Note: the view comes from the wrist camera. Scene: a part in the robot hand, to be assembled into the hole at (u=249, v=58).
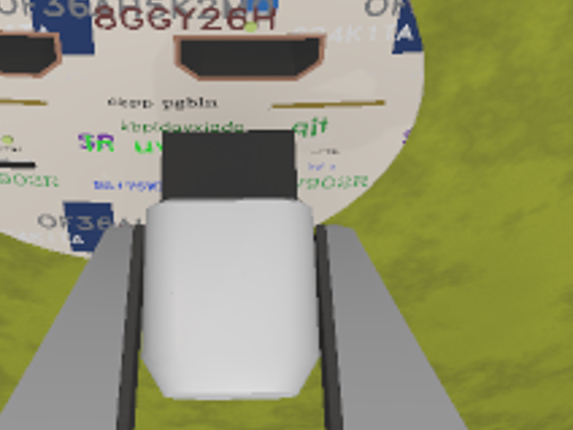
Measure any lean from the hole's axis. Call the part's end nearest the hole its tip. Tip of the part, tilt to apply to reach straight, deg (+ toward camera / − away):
-18°

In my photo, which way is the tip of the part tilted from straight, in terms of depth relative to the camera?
Toward the camera

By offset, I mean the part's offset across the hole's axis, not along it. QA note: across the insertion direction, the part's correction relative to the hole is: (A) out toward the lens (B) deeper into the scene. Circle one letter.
A

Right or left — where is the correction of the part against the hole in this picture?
Right

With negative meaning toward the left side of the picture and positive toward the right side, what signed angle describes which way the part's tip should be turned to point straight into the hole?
-2°
